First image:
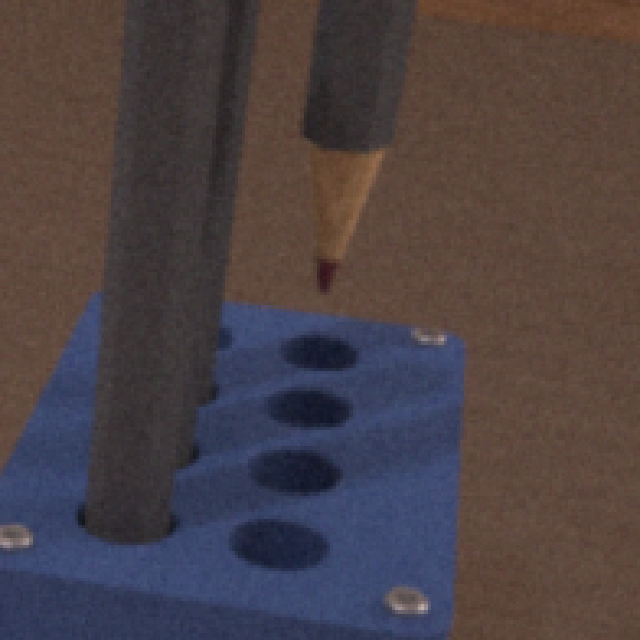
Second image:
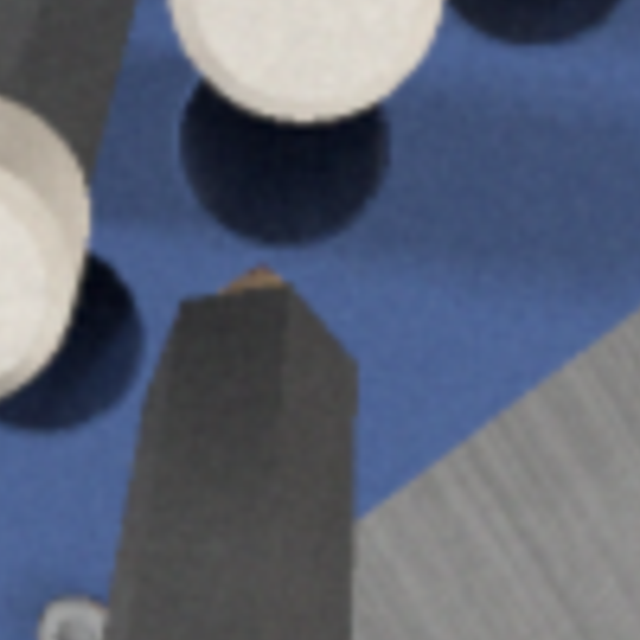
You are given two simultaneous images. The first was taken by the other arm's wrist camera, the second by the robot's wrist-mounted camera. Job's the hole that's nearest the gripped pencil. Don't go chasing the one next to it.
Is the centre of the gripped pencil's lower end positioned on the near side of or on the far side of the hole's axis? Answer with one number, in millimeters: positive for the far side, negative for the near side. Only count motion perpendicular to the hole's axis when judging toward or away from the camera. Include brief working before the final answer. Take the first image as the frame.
The first image: leading end at (322, 292), hole at (293, 469)
The second image: leading end at (261, 274), hole at (281, 144)
Let g be the gap along the axis, d the offset away from the first image's camera, and s the offset to the right in the first image
s ≈ 0.2 mm
In the first image it looks 21.9 mm out along the axis: 0.88 g + 0.47 d = 21.9
In the second image it looks 6.9 mm out along the axis: 0.25 g - 0.69 d + 0.68 s = 6.9
Solving: g = 25.2 mm, d = -0.7 mm
Answer: -0.7
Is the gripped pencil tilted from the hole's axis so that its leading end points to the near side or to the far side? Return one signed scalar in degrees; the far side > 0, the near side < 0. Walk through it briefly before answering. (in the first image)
Leading end at (322, 292)
20 mm back along its center line: (348, 129)
If it were straight, that would be at (349, 129)
The difference has a component of 0.2 px to the far side
At about 2.72 px/mm, that's 0.2 / 2.72 = 0.1 mm
Its rear end leans asin(0.1 / 20) = 0° that way
Answer: 0
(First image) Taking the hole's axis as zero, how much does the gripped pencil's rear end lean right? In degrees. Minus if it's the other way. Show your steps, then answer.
Leading end at (322, 292)
20 mm back along its center line: (348, 129)
If it were straight, that would be at (349, 129)
The difference has a component of 0.8 px left
At about 8.77 px/mm, that's 0.8 / 8.77 = 0.1 mm
Its rear end leans asin(0.1 / 20) = 0° that way
Answer: 0
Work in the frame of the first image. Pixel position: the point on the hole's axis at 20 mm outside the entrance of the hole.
(315, 329)
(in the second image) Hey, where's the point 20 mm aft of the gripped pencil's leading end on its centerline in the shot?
(249, 387)
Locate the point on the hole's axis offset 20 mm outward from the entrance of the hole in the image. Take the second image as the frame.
(272, 236)
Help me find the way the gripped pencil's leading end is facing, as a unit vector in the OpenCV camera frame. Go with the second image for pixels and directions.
[0.08, -0.42, 0.90]
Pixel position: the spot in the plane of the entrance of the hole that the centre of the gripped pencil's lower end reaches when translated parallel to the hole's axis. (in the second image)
(273, 154)
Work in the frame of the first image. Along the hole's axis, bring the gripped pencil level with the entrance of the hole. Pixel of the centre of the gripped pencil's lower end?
(293, 472)
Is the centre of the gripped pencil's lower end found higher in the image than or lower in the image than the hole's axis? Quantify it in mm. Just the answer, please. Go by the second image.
0.6 mm lower
